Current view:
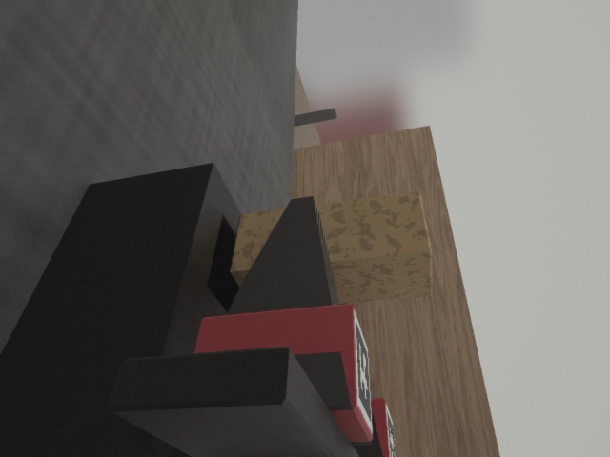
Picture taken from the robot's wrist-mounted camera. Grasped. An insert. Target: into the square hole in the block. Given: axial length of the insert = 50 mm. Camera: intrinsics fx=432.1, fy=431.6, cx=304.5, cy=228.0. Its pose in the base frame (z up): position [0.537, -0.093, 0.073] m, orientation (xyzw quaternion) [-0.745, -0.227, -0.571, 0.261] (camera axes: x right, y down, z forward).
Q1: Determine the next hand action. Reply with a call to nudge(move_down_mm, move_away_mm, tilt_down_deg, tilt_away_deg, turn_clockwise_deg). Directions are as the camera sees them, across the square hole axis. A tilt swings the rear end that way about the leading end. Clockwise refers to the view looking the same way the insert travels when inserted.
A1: nudge(2.2, -6.1, -1, -1, 0)
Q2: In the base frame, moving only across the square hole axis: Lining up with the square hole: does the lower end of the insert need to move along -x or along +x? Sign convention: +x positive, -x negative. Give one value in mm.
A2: -3.5
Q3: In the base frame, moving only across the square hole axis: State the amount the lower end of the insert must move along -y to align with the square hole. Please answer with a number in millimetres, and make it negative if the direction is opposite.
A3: 5.5
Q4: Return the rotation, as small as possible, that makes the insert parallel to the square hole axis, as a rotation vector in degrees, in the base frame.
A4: [0, -1, 0]
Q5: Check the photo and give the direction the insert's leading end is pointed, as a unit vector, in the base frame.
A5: [-0.02, 0.00, -1.00]
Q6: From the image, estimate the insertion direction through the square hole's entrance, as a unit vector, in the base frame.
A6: [0.00, 0.00, -1.00]
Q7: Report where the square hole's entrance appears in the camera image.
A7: (232, 272)
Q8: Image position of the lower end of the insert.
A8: (246, 263)
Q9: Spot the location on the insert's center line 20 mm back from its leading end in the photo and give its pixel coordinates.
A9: (315, 255)
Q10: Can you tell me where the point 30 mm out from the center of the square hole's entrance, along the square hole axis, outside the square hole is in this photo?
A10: (341, 260)
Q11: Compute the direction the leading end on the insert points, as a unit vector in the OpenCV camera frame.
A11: [-0.97, 0.12, 0.20]
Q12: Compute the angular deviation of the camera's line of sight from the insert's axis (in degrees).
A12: 70
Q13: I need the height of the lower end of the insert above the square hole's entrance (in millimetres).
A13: 1.9
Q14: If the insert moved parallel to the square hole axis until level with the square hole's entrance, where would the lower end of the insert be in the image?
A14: (239, 264)
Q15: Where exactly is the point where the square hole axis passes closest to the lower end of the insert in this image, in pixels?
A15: (239, 272)
